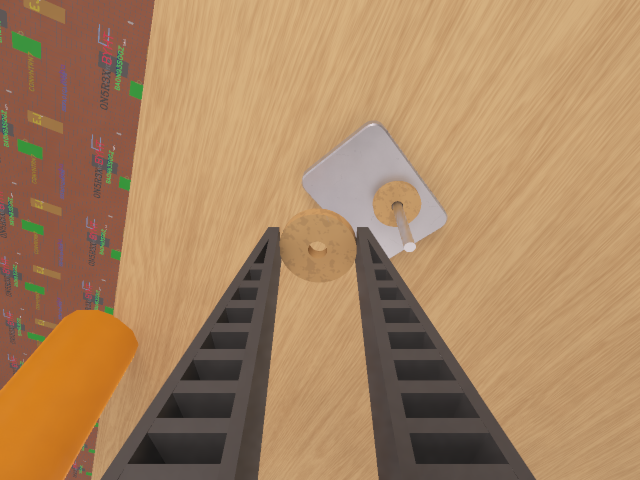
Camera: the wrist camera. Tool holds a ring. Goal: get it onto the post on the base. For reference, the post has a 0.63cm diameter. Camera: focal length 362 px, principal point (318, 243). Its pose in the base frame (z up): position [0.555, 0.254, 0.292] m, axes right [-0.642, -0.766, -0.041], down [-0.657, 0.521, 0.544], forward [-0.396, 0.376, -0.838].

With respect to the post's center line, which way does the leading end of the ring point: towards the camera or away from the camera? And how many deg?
Away, 6 degrees

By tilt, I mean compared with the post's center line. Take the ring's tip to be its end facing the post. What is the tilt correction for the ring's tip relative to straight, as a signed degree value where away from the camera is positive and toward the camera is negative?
-6°

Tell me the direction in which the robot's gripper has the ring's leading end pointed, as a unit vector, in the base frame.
[-0.10, 0.02, -0.99]

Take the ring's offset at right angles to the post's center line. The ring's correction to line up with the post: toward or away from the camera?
Away

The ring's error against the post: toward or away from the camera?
Toward

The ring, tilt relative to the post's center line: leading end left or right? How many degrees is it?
Right, 2 degrees
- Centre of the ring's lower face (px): (318, 242)
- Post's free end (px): (409, 247)
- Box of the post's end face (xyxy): [403, 242, 415, 252]
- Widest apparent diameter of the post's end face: 12 px
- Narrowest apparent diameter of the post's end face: 10 px
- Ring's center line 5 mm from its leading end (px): (317, 248)
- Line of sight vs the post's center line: 35 degrees
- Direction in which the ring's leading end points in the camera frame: [0.09, -0.47, 0.88]
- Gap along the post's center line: 39.2 mm
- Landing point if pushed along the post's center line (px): (322, 200)
